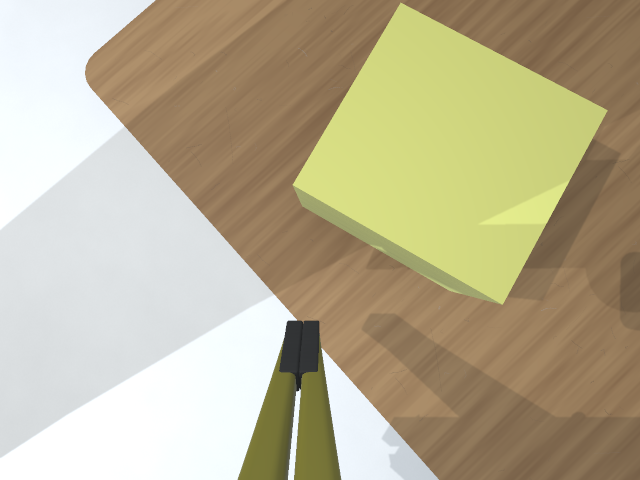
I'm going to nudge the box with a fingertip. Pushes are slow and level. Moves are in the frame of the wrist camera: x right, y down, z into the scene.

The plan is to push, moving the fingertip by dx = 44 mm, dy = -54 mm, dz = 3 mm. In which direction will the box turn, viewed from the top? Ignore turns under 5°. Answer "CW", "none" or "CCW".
none
